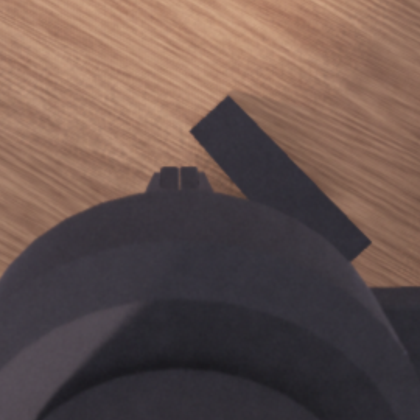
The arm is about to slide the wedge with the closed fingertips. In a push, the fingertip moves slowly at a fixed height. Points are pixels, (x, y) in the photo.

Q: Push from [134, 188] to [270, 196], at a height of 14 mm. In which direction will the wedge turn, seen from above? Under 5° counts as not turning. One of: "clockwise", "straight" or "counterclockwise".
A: clockwise
